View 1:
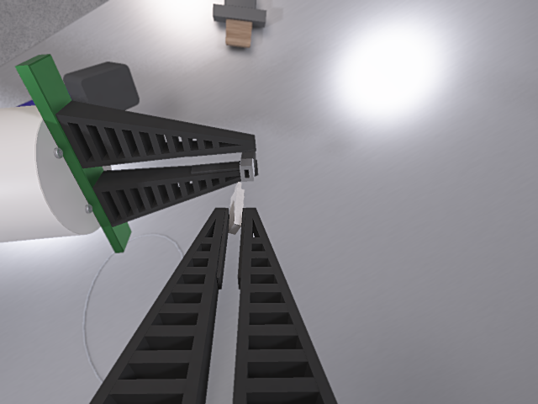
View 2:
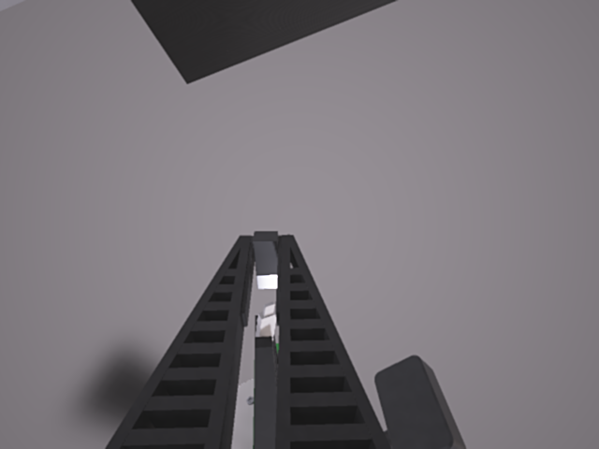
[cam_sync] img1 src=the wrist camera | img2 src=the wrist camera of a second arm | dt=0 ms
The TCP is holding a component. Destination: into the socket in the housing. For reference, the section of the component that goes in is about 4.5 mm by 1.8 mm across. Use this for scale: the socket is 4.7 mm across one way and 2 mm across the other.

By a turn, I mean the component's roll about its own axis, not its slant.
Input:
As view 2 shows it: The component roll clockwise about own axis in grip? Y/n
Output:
no
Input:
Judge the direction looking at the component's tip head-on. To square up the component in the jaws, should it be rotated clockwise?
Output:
yes
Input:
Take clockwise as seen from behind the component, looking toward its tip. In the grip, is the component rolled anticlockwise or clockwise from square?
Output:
clockwise
